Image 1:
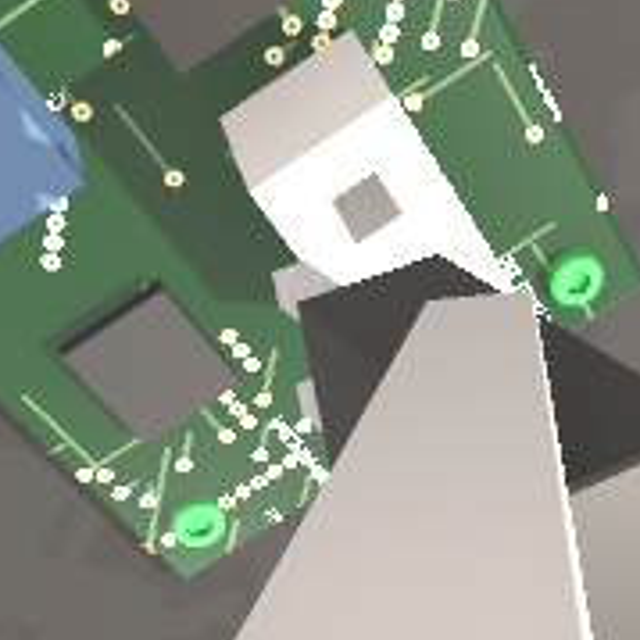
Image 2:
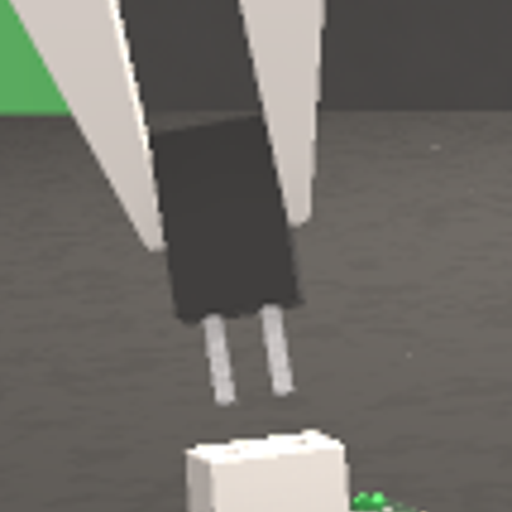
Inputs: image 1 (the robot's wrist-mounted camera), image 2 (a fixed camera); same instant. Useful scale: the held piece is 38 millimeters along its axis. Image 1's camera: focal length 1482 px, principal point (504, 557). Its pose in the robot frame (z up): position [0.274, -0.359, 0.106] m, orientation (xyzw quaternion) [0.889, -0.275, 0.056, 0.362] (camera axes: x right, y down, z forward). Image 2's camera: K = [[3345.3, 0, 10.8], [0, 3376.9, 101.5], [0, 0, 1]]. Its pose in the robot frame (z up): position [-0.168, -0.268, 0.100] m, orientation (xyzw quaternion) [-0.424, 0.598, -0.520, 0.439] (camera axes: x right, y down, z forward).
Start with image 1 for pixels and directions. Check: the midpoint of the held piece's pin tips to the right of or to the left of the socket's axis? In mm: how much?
left, 8.0 mm
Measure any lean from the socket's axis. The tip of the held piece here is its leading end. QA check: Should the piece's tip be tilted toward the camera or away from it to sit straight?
The tip should be tilted 2.5° toward the camera.
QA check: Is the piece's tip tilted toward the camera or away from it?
The tip is tilted 2.5° away from the camera.
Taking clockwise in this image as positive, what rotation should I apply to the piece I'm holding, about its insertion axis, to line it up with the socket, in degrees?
-24.3°
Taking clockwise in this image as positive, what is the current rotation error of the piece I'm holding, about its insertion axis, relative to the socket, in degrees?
+24.3°
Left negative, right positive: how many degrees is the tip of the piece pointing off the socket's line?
-16.0°
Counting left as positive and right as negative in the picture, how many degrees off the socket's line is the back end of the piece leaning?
-16.0°
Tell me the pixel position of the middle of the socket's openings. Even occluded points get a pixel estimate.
(395, 254)
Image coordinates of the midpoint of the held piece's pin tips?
(304, 340)
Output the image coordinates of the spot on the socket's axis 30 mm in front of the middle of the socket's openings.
(529, 506)
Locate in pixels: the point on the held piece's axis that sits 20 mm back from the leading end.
(458, 462)
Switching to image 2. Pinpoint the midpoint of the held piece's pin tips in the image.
(255, 398)
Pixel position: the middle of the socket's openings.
(263, 446)
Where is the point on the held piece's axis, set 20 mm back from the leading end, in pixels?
(232, 253)
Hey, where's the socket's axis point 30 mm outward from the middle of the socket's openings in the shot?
(246, 229)
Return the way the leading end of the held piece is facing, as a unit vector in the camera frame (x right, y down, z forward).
[0.15, 0.97, -0.20]
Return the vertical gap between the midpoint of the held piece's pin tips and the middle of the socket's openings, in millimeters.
8.0 mm
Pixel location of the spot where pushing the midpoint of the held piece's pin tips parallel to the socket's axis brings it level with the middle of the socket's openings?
(260, 457)
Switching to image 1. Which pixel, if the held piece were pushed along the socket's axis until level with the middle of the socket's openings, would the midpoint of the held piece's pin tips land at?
(281, 281)
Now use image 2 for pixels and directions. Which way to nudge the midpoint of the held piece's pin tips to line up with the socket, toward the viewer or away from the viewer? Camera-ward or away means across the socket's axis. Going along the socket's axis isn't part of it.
away
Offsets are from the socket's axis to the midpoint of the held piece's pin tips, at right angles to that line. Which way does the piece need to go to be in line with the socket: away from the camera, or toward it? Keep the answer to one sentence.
It needs to go away from the camera.
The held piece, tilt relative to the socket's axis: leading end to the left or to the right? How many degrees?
right, 4.7°
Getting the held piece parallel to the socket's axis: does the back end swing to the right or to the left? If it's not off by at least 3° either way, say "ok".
right
